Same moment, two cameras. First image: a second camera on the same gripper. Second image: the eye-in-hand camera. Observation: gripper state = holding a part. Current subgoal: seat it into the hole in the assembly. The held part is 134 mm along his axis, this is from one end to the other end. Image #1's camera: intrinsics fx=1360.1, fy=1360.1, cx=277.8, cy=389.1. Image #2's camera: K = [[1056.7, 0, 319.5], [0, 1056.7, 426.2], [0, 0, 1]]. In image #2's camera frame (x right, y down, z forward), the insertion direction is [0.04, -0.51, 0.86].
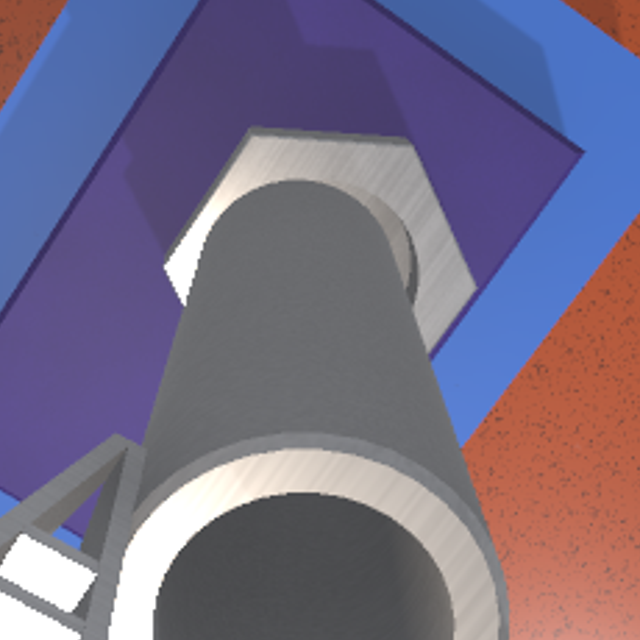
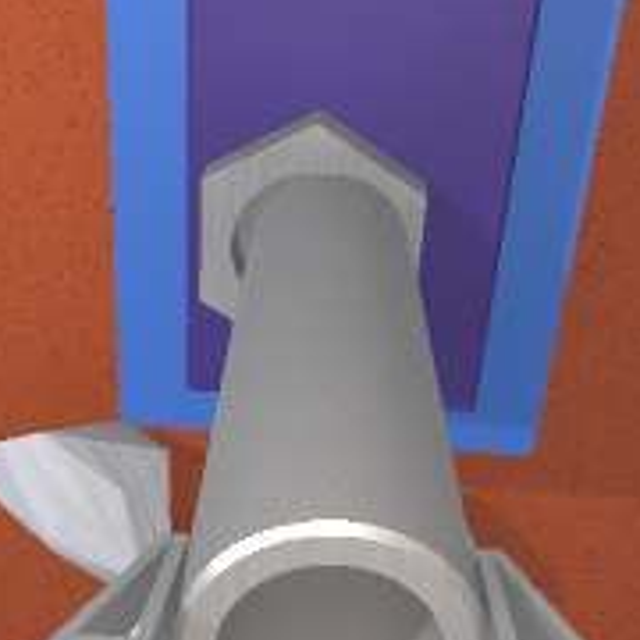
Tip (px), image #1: [296, 278]
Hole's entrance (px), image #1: [321, 278]
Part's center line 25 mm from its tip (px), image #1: [297, 313]
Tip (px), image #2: [329, 252]
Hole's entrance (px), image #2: [309, 251]
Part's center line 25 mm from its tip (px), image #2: [329, 294]
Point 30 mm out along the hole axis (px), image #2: [302, 305]
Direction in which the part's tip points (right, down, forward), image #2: [0.01, -0.48, 0.87]
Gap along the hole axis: 4.7 mm
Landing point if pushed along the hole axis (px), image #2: [330, 245]
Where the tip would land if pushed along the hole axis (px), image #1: [295, 273]

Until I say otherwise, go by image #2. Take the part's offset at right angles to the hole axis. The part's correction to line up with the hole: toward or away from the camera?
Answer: Away

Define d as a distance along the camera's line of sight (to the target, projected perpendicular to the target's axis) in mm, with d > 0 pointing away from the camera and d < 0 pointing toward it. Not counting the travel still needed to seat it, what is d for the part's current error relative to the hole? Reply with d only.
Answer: -2.0

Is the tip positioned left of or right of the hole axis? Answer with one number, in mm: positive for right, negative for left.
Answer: 4.4

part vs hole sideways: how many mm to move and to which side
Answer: 4.4 mm, left

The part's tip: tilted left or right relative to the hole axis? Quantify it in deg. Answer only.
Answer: 2° left

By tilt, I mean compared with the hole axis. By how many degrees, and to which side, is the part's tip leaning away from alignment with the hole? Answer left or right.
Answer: 2 degrees, left

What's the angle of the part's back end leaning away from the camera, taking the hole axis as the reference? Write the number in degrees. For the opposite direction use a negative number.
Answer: -2

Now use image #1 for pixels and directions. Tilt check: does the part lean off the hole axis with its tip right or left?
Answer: Right

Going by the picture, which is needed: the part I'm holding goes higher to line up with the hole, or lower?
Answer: lower

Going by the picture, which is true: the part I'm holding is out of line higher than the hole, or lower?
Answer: higher
